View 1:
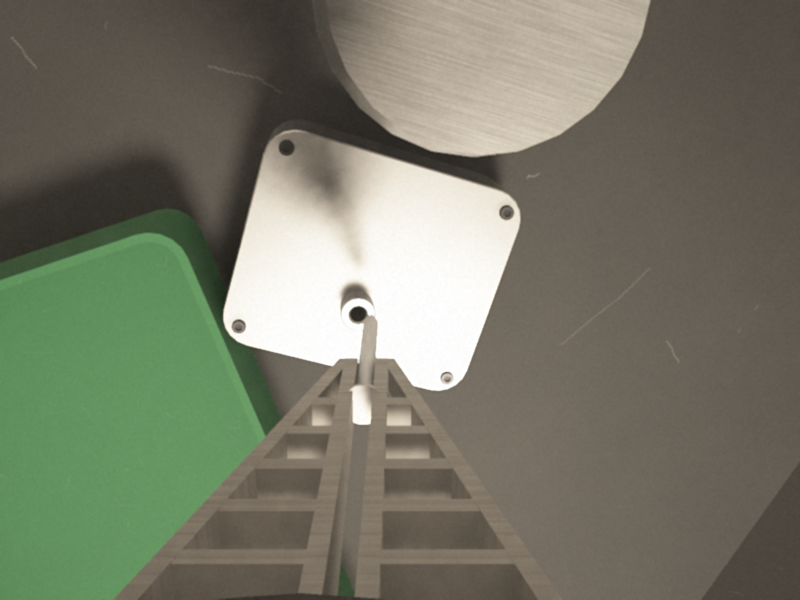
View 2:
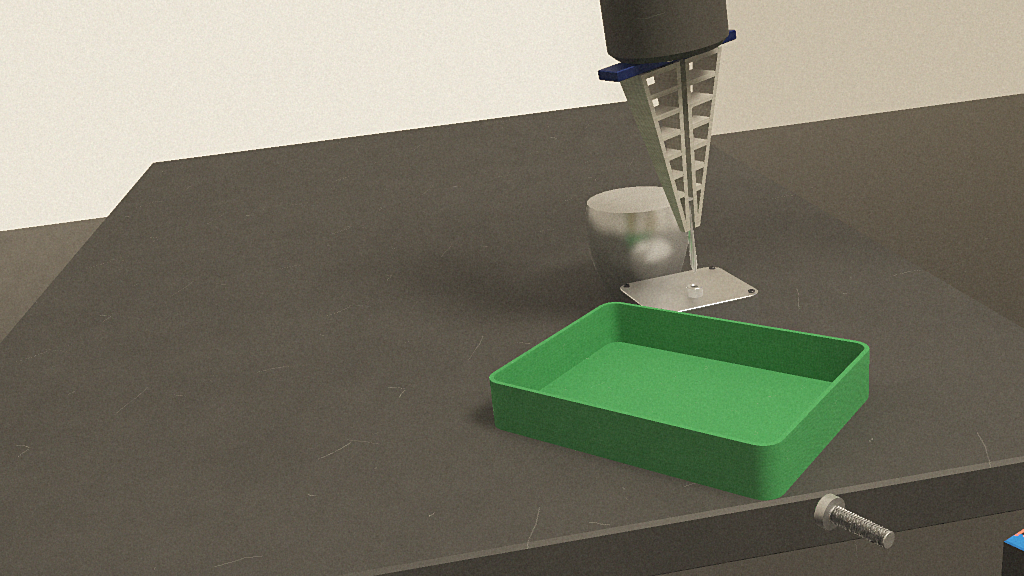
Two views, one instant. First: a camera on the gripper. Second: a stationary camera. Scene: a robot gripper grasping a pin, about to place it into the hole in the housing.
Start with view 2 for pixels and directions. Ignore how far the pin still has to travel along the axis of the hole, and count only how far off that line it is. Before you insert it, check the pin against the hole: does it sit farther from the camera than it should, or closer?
Farther

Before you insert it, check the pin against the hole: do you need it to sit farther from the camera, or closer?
Closer

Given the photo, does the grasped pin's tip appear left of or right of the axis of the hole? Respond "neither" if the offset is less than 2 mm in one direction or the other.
neither

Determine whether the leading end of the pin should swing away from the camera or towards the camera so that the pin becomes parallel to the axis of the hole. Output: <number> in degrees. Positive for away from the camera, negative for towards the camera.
-4

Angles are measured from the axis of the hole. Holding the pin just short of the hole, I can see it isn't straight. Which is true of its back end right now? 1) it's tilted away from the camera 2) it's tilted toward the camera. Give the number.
2
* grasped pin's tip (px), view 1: (371, 314)
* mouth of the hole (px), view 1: (358, 315)
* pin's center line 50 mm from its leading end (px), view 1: (363, 399)
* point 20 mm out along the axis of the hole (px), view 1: (362, 342)
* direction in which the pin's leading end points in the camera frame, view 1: [0.00, -0.34, 0.94]
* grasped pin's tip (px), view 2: (695, 273)
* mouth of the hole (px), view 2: (694, 285)
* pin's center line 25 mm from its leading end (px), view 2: (690, 238)
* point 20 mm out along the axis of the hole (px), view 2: (693, 256)
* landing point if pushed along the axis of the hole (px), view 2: (695, 283)
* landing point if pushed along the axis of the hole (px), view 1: (369, 306)
